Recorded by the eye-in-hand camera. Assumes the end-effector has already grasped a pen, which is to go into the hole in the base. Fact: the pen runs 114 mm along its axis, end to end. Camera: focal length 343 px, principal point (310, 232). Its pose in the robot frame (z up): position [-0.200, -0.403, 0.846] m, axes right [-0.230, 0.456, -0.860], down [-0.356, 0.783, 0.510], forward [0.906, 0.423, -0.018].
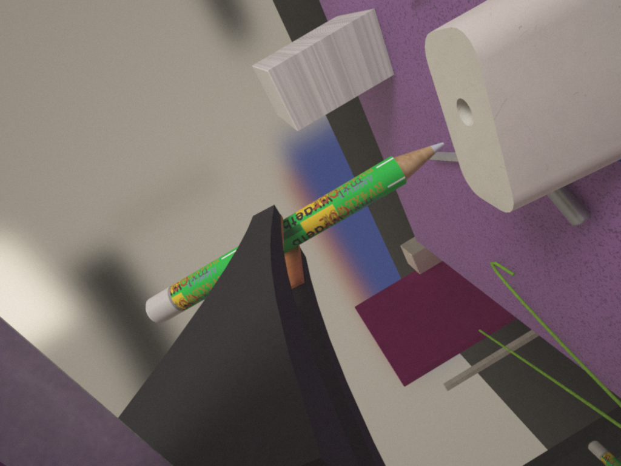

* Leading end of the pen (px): (443, 143)
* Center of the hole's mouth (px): (464, 112)
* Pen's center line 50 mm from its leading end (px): (307, 222)
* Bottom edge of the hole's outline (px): (470, 125)
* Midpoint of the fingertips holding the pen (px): (280, 235)
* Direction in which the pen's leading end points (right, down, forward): [0.86, -0.49, -0.13]
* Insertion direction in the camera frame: [0.88, -0.45, -0.12]
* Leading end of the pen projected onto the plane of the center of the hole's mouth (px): (505, 111)

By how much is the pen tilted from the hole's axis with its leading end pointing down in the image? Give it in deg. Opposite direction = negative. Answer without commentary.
-3

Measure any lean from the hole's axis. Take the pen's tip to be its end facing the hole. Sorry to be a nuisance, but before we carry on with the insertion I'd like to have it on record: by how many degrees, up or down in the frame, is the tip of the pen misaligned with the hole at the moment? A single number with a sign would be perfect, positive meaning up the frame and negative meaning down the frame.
+3°

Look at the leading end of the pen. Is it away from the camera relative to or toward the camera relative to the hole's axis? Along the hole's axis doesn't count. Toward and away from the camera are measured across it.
Toward

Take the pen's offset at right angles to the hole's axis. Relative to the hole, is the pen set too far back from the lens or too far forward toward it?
Too far forward toward the lens, 26.8 mm.

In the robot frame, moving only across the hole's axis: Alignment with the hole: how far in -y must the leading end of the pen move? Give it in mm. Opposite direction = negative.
-3.7

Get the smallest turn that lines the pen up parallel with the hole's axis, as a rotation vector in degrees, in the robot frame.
[3, 1, 0]

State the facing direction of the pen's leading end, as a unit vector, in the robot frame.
[-0.14, -0.05, -0.99]

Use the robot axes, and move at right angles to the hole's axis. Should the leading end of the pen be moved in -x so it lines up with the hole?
No

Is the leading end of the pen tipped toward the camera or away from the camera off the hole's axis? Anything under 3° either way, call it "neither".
neither

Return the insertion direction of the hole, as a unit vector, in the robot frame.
[-0.15, 0.00, -0.99]
